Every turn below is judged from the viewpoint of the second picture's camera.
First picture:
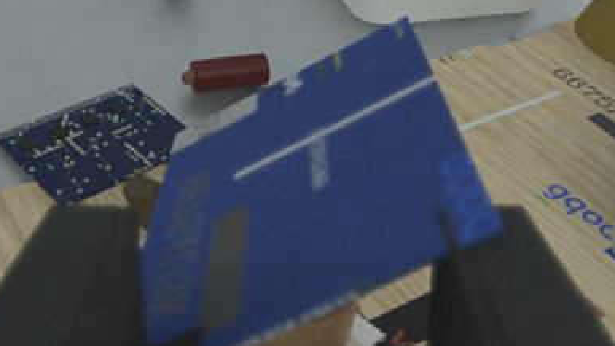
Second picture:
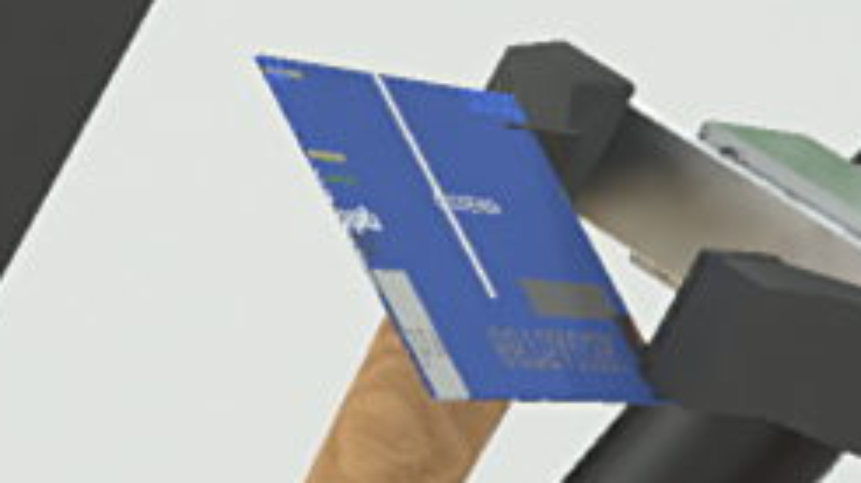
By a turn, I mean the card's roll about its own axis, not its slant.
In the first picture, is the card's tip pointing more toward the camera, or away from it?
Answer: away
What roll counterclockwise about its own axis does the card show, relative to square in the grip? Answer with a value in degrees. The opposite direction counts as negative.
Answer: -29
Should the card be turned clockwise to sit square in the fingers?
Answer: no
